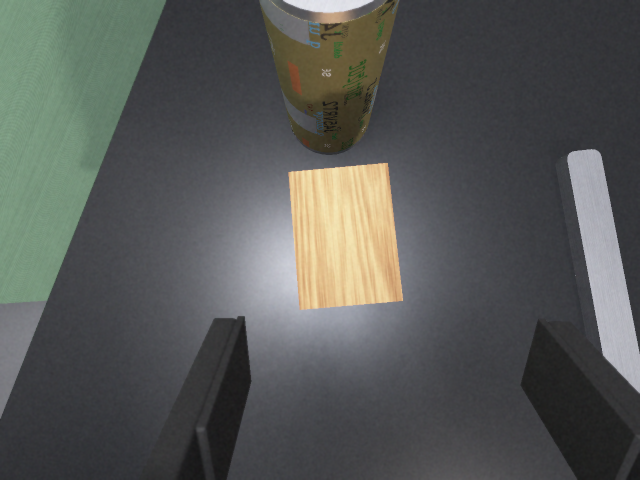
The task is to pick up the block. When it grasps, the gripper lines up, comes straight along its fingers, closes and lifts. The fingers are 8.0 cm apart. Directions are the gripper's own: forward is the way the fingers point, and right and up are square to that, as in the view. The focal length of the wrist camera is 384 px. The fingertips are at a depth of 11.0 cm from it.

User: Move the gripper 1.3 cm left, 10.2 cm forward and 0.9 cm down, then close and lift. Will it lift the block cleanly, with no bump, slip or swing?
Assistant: Yes
